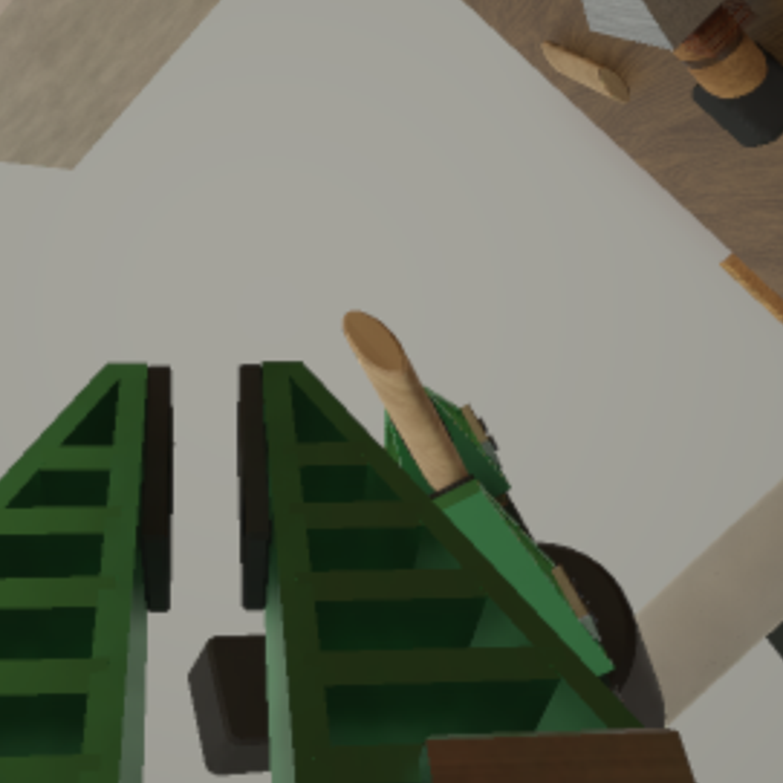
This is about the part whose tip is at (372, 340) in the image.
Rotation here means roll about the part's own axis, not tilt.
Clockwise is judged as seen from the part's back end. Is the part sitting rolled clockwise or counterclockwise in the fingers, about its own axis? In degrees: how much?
clockwise, 11°
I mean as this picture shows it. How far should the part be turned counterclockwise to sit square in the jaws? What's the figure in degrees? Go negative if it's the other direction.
-11
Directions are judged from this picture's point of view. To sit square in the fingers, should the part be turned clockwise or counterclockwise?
clockwise
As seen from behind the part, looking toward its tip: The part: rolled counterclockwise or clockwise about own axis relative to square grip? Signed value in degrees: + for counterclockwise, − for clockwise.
-11
